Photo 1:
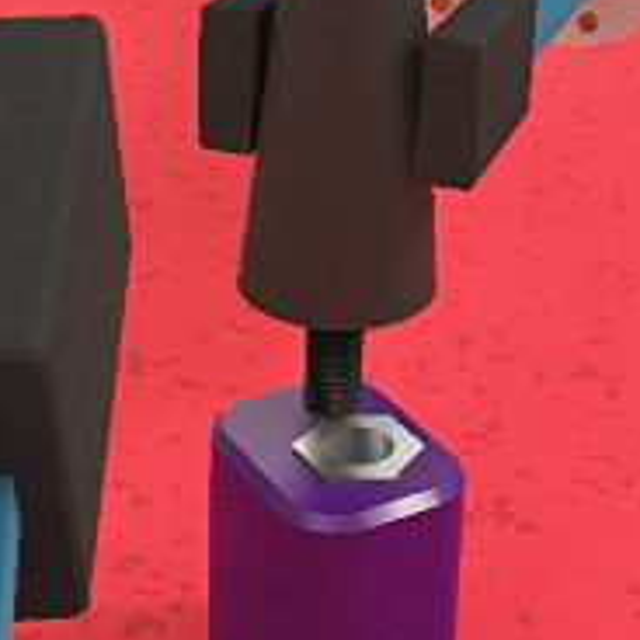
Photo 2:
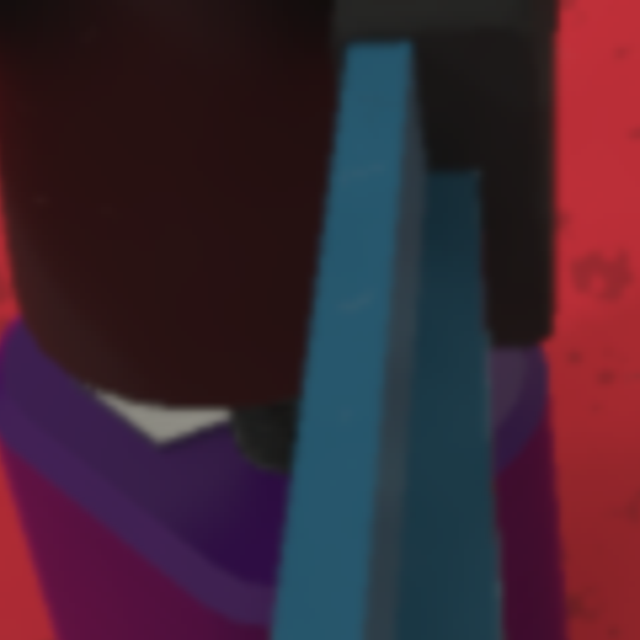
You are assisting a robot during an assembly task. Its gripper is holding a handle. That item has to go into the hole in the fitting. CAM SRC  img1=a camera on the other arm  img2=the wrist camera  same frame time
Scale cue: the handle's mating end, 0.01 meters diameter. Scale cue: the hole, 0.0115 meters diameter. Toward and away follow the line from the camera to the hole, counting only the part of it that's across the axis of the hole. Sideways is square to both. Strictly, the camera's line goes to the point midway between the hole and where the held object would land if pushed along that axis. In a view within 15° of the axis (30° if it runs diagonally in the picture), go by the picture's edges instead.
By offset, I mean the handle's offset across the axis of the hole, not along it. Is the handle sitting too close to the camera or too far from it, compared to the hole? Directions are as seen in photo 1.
Too far

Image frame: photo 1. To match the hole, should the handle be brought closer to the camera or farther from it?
Closer

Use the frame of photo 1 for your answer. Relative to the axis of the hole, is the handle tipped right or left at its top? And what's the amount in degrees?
1 degree right

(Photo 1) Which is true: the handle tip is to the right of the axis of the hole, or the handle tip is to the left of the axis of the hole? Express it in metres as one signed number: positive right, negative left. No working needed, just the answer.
-0.0049

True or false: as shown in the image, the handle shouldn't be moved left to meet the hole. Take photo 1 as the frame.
True
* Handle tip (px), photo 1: (331, 406)
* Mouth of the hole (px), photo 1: (359, 445)
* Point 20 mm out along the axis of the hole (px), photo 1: (363, 335)
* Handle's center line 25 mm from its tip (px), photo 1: (338, 272)
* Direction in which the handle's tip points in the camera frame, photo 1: [-0.07, 0.95, 0.31]
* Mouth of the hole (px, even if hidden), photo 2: (205, 326)
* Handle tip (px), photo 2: (298, 420)
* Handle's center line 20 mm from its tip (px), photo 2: (261, 242)
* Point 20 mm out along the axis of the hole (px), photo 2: (168, 150)
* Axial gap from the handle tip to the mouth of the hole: 0.0002 m
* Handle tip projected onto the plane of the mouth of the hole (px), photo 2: (298, 422)
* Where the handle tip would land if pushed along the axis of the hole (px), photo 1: (331, 407)
